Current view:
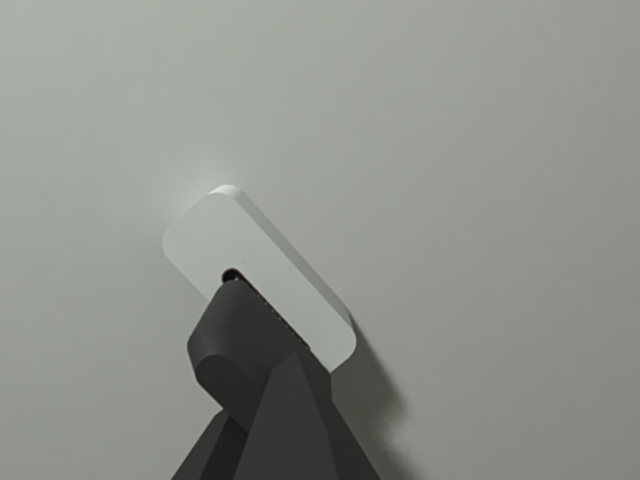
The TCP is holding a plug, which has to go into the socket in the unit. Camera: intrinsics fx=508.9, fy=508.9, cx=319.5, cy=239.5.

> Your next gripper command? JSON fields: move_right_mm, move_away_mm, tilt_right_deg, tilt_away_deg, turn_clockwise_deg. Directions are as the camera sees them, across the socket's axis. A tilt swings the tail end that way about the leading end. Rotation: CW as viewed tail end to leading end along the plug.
{"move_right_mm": -3.1, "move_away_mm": -1.0, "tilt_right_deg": 2, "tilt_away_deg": -2, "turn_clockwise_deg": 0}

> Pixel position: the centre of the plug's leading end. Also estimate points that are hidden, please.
(277, 326)

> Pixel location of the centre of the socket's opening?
(266, 315)

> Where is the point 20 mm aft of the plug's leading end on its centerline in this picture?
(270, 361)

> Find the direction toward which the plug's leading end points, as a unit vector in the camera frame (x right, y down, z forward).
[0.00, -0.23, 0.97]

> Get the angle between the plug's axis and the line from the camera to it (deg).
24

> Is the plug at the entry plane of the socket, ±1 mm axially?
no

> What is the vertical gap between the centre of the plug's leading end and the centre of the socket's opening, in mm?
4.7

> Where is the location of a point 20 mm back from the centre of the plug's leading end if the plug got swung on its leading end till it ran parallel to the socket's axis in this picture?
(273, 358)

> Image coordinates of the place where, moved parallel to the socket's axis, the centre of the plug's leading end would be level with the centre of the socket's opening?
(277, 319)
